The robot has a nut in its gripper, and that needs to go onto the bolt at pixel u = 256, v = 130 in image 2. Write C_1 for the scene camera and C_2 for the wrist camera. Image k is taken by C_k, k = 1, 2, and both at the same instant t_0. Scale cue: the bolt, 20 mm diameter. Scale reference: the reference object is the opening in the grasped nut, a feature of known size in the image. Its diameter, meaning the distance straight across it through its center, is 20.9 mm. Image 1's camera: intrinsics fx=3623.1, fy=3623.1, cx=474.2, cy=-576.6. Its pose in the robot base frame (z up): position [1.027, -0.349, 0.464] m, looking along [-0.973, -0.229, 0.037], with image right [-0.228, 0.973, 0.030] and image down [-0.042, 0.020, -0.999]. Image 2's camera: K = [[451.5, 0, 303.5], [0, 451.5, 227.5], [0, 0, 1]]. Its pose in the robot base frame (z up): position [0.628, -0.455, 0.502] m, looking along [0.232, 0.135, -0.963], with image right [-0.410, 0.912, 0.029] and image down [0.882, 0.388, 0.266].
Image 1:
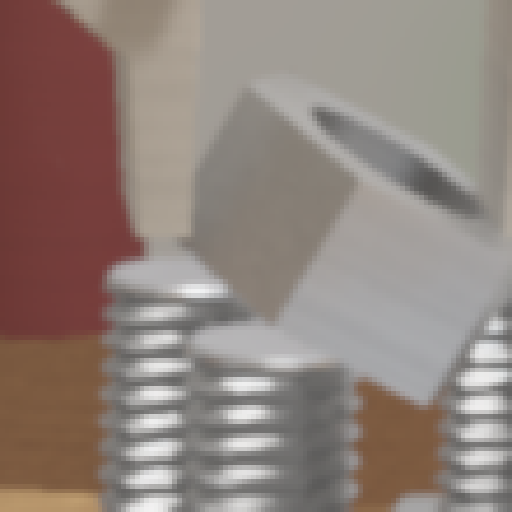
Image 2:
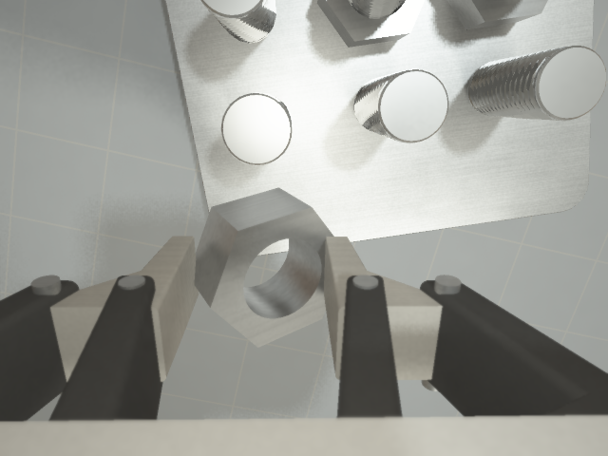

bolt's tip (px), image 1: (273, 340)
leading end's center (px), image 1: (311, 305)
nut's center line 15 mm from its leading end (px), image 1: (387, 179)
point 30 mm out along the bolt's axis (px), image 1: (282, 67)
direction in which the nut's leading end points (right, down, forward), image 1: [-0.52, 0.86, -0.01]
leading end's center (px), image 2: (254, 251)
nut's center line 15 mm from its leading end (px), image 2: (280, 275)
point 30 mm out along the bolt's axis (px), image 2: (246, 138)
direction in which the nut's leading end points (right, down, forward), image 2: [-0.50, -0.34, 0.79]
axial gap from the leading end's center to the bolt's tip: 10.3 mm
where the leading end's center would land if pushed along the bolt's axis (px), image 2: (257, 240)
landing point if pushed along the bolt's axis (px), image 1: (308, 406)
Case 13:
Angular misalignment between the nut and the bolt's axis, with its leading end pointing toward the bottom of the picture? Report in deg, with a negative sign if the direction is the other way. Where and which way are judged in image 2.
-7
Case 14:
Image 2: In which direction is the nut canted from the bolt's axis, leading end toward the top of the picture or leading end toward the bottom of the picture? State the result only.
up
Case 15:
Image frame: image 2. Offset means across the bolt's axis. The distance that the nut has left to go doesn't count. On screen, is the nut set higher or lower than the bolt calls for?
lower
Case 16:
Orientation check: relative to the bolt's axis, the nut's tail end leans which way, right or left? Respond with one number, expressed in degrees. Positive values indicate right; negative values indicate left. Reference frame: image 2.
28
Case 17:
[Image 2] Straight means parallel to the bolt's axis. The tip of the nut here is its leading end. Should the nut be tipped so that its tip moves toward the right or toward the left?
Its tip should move toward the right.
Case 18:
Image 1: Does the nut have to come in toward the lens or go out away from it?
out
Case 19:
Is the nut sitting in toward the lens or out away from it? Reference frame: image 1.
in
